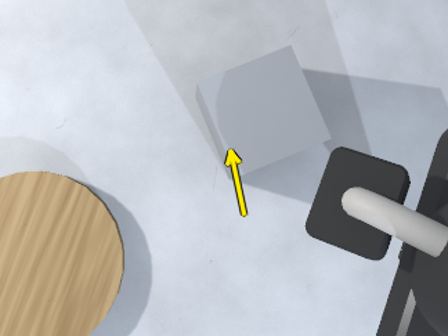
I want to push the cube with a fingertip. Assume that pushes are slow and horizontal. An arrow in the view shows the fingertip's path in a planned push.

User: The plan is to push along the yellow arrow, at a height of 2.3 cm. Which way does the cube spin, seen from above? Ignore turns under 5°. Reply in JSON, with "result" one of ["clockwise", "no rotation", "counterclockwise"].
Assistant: {"result": "clockwise"}
